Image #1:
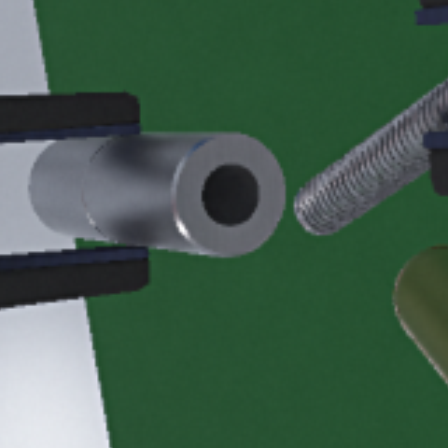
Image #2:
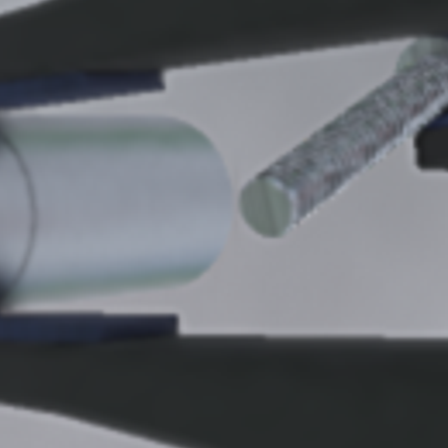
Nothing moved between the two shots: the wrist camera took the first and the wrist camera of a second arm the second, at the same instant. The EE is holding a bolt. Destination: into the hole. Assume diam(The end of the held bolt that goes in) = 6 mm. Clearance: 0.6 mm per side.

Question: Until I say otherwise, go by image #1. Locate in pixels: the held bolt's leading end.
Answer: (318, 209)

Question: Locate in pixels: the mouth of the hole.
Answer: (230, 194)

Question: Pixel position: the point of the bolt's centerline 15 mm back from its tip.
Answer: (380, 166)

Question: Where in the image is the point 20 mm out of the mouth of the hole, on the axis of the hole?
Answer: (313, 199)

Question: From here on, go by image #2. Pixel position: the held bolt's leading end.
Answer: (265, 208)

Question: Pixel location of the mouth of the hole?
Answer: (158, 202)

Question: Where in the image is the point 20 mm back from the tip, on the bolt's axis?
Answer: (360, 137)

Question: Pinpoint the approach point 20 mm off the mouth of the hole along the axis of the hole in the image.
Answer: (274, 196)

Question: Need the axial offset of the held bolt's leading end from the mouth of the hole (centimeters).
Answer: 1.97 cm

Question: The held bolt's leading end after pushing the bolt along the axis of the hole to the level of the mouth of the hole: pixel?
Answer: (151, 216)

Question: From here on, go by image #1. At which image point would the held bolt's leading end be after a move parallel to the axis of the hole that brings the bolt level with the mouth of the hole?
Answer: (237, 203)

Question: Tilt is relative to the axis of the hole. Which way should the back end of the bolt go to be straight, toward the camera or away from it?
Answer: Away from the camera, by 5°.

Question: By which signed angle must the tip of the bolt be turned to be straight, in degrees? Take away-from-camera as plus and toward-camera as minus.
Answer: -5°

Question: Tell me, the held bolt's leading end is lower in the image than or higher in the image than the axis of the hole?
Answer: Lower

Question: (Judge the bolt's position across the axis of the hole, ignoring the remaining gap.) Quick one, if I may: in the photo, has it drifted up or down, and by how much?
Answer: Down, 1.0 mm

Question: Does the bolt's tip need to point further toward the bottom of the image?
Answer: No

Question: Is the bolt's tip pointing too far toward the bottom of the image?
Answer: Yes

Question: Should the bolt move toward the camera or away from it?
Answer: toward

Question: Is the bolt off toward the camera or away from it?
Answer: away

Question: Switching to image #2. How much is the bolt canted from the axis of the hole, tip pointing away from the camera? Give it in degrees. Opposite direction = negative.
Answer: 2

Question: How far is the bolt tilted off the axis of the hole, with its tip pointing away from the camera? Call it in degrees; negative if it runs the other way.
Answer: 2

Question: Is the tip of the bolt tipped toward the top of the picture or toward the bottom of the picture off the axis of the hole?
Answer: Down

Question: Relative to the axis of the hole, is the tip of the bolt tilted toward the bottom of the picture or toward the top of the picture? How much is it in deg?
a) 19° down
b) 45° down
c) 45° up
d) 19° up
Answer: a
